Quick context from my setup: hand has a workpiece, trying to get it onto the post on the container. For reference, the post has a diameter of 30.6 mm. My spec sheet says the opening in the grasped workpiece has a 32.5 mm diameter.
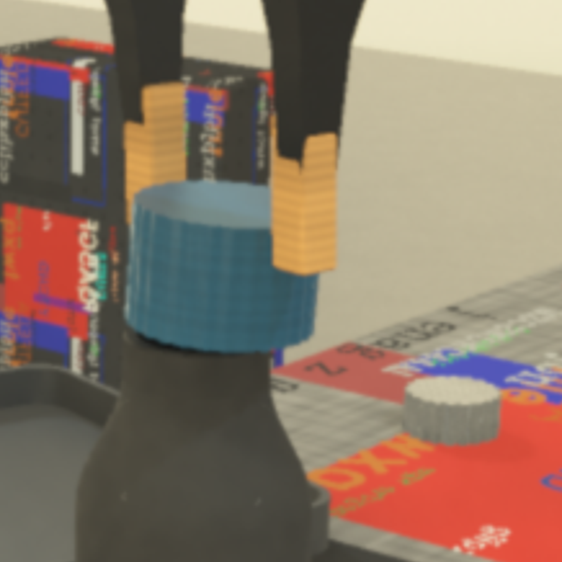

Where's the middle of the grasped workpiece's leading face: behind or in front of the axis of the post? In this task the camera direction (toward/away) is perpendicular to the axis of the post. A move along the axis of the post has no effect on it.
In front
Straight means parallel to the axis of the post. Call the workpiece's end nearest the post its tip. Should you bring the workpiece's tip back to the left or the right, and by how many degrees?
The right, 2.9°
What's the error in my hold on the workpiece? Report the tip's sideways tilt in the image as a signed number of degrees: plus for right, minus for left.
-2.9°
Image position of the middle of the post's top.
(197, 334)
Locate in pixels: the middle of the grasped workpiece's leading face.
(219, 323)
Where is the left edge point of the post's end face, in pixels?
(125, 332)
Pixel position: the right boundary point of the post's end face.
(269, 336)
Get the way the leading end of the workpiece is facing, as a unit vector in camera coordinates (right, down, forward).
[-0.08, 0.93, 0.35]
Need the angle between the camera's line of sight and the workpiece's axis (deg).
73.6°
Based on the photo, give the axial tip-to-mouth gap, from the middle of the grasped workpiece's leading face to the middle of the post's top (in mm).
4.2 mm
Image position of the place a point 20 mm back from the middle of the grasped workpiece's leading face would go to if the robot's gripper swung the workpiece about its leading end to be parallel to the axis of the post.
(222, 226)
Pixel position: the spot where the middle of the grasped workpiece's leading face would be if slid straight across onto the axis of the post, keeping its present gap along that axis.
(198, 314)
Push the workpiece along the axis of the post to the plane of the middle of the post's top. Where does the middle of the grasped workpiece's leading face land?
(219, 343)
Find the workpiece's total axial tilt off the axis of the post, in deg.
3.0°
